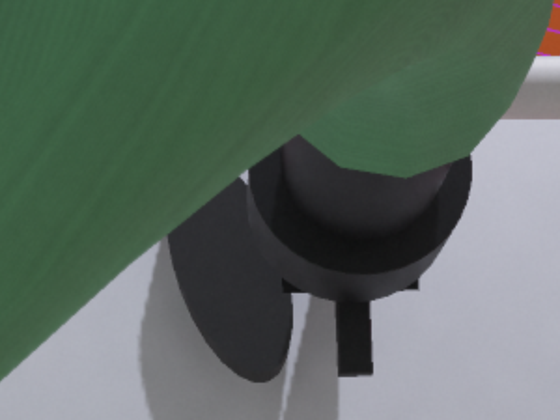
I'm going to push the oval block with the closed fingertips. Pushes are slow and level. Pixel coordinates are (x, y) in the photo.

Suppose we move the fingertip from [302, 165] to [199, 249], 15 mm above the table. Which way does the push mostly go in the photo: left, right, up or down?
left

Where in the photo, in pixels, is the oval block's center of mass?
[228, 267]

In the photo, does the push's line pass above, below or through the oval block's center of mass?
Above it

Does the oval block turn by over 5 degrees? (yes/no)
yes
